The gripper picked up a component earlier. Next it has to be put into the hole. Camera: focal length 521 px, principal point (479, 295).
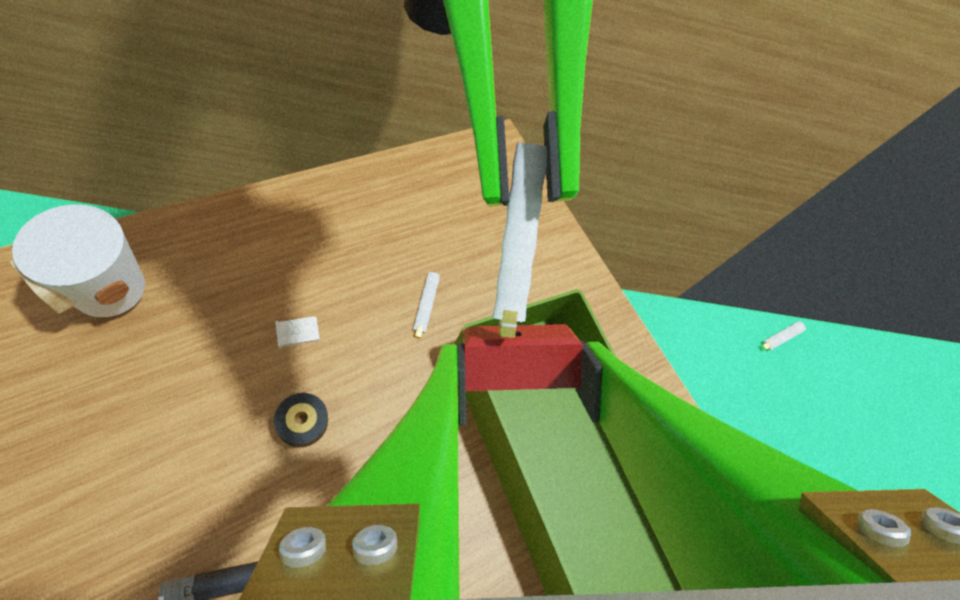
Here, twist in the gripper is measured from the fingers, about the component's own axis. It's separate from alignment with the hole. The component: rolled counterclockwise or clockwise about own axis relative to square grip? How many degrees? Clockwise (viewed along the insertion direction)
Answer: Unclear from this view: probably between 18° clockwise and 12° counterclockwise. I'd look again from closer, or from another side.

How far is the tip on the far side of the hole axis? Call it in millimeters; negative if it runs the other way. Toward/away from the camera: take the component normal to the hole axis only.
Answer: -9.8

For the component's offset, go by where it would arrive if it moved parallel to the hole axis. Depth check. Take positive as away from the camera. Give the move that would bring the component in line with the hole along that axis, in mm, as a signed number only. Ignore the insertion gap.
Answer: +9.8

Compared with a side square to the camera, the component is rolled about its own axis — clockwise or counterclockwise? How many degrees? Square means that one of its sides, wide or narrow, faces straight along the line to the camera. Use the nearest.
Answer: Unclear from this view: probably between 9° clockwise and 21° counterclockwise. I'd look again from closer, or from another side.

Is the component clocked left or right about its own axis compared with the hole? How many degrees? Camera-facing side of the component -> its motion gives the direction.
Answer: Can't tell exactly from this view: somewhere between 17° left and 13° right. I'd look again from closer, or from another side.

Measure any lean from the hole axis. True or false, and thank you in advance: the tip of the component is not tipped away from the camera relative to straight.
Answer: True

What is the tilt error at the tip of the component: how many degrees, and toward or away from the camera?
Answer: 4° toward the camera

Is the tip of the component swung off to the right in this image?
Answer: No.

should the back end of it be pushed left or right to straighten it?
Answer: left

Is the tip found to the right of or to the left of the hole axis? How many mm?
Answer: Left, 2.0 mm

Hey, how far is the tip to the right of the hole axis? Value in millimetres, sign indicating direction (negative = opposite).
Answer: -2.0

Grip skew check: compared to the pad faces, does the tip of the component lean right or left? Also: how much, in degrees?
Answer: Left, 12°

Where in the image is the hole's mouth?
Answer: (512, 333)

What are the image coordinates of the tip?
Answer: (506, 335)

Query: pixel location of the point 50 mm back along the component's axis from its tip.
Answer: (530, 162)

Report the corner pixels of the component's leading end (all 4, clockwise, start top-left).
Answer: (497, 332), (513, 334), (515, 338), (499, 336)

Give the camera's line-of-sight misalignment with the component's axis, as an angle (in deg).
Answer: 77°

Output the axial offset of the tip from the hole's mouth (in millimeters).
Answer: 2.6 mm

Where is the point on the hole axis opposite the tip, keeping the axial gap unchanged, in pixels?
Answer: (512, 326)
